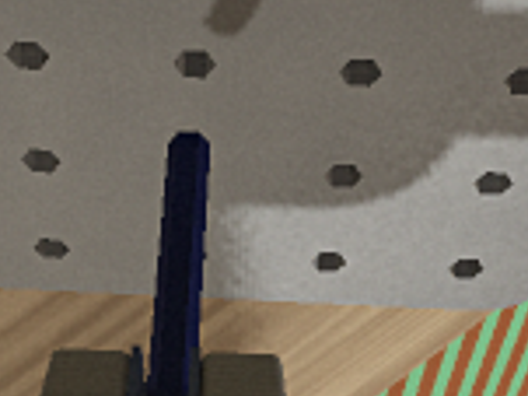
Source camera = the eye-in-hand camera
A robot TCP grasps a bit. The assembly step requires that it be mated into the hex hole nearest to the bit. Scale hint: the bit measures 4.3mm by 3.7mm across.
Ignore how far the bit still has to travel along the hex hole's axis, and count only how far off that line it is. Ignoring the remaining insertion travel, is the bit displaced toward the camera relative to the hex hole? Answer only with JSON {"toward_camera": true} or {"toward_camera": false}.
{"toward_camera": false}
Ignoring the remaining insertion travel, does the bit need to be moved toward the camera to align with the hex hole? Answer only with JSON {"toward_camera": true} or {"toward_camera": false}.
{"toward_camera": true}
